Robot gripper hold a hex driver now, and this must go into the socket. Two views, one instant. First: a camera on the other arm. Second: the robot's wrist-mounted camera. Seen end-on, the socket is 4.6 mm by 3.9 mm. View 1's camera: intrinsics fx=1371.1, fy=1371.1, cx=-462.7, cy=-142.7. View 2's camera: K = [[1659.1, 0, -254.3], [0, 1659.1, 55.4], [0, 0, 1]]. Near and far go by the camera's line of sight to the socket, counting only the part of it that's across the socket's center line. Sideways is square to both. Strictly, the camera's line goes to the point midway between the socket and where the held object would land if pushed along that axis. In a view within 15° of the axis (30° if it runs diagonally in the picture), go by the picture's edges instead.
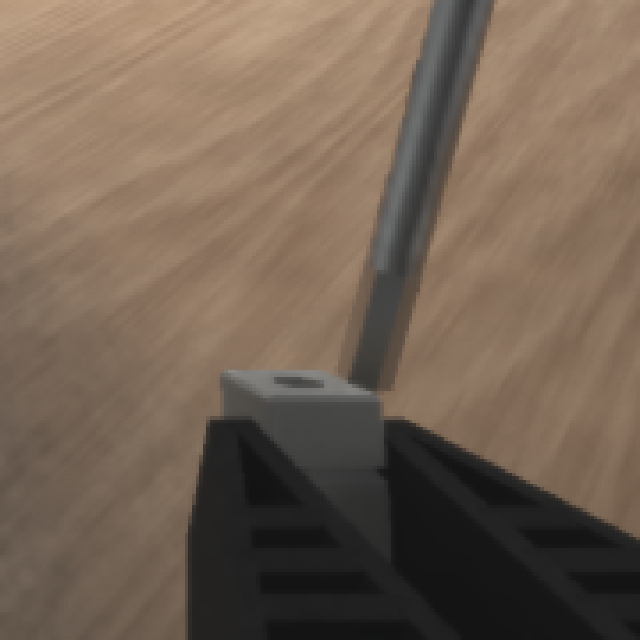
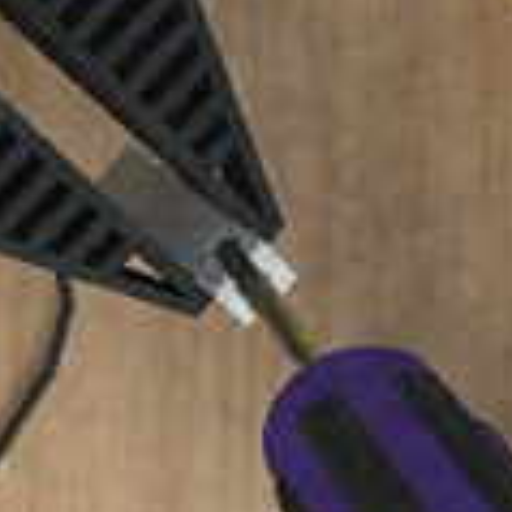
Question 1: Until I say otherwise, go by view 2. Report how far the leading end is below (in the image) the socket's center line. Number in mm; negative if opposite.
-1.4

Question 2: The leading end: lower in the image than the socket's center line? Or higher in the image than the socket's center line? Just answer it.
higher

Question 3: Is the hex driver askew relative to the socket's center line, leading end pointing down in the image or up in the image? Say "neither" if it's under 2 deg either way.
up

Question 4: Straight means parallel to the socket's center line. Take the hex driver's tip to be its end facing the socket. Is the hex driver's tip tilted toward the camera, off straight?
No.

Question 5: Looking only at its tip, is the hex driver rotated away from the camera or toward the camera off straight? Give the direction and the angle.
Away from the camera, 15°

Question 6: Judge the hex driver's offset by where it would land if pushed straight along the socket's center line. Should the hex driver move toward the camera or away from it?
away

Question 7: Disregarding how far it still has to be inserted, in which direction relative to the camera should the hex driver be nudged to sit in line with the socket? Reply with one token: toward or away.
away
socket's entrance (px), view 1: (298, 382)
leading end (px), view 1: (363, 382)
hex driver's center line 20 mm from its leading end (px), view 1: (423, 152)
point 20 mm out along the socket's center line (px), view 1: (284, 157)
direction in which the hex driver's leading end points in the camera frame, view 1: [-0.17, 0.98, 0.12]
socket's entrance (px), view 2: (256, 285)
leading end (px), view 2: (227, 249)
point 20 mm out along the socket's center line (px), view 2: (350, 358)
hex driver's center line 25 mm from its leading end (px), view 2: (292, 339)
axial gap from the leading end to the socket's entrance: 2.7 mm
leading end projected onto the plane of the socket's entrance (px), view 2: (216, 240)
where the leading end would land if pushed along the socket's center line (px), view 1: (365, 417)

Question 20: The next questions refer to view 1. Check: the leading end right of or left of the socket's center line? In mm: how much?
4.9 mm right

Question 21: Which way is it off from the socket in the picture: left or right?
Right
